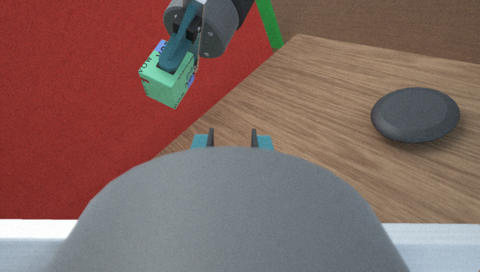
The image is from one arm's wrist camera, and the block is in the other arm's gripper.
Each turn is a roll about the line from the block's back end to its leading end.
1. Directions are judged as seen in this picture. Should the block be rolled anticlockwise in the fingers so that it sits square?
No

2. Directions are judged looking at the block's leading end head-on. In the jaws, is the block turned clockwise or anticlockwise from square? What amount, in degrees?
Anticlockwise, 6.2°

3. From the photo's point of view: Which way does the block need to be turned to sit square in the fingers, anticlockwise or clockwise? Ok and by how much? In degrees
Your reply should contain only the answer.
Clockwise, 6.2°
